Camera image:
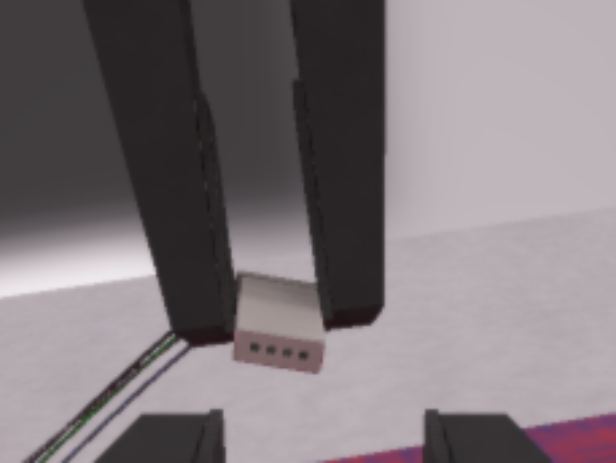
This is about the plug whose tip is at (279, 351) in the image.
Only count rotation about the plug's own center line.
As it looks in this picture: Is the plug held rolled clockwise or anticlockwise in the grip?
Clockwise
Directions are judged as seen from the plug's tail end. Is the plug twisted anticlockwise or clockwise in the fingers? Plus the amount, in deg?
17° anticlockwise
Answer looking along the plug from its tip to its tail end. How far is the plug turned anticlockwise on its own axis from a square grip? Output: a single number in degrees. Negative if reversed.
-17
